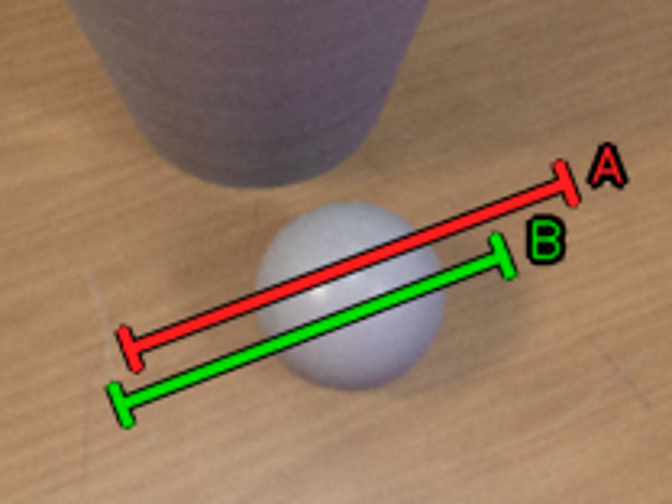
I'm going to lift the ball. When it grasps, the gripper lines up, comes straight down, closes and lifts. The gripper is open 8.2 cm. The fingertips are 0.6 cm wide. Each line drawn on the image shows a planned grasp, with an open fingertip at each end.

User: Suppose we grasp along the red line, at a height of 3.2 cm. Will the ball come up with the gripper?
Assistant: No.
